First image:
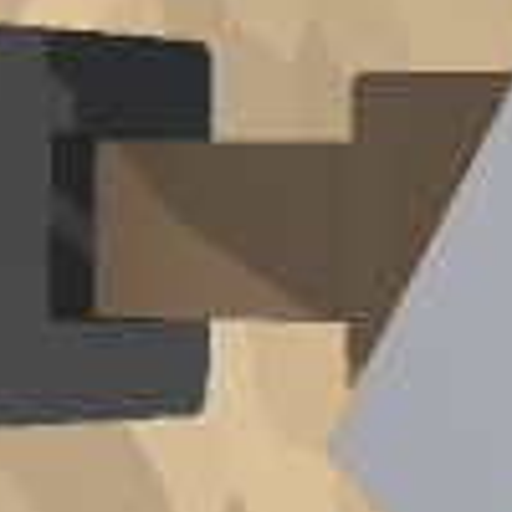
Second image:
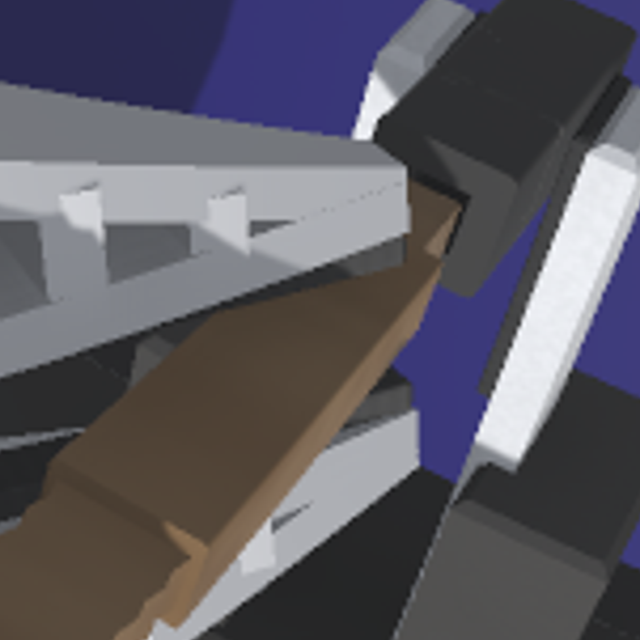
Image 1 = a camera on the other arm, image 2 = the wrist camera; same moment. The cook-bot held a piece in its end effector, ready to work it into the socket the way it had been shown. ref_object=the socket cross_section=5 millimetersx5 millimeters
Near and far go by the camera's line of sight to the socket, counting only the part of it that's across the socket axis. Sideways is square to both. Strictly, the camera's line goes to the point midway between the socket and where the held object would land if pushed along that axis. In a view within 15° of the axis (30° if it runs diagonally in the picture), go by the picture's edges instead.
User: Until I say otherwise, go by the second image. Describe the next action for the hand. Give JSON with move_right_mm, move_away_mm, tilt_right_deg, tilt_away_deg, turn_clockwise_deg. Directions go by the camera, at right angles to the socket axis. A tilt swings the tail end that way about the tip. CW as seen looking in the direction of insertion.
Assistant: {"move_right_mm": 0.0, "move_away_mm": 0.1, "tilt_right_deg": 0, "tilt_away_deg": 0, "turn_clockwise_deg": 0}
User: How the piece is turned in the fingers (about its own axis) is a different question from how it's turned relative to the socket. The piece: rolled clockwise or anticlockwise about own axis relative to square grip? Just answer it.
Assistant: clockwise
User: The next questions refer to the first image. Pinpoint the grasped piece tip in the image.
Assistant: (141, 229)
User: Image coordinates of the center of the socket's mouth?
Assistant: (105, 227)
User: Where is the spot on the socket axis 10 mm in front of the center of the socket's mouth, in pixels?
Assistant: (435, 232)
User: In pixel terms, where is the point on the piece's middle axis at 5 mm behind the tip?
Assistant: (304, 231)
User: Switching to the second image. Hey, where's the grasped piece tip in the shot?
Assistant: (421, 215)
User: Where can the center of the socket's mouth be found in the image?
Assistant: (426, 208)
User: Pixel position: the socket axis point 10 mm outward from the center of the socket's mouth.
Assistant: (366, 275)
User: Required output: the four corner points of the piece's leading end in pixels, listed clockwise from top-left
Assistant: (400, 172), (462, 203), (441, 256), (380, 226)
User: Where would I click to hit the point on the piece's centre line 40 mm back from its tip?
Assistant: (115, 545)
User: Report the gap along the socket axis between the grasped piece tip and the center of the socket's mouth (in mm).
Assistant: 1 mm
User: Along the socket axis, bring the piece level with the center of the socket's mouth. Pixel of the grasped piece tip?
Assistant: (427, 208)
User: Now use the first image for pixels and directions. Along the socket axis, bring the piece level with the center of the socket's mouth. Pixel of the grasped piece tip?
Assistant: (106, 228)
